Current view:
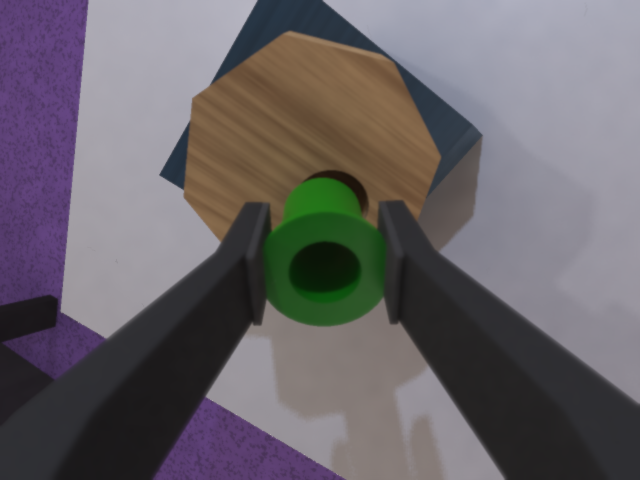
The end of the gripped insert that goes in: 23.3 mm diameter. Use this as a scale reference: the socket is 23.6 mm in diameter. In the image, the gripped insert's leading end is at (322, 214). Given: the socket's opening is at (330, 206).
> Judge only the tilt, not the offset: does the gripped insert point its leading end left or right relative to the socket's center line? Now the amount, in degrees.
left, 1 deg

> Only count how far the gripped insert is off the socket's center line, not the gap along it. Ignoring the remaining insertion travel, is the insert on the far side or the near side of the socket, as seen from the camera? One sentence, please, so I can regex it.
It is on the far side.

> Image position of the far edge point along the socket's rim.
(331, 239)

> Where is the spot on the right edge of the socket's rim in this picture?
(368, 205)

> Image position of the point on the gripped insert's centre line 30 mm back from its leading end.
(324, 265)

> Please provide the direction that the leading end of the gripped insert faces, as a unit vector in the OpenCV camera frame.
[-0.02, -0.47, 0.88]

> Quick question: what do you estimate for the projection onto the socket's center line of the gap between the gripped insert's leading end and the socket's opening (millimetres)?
4 mm

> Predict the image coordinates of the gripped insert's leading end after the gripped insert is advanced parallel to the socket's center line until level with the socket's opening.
(322, 209)

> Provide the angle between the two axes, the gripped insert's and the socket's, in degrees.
1 deg
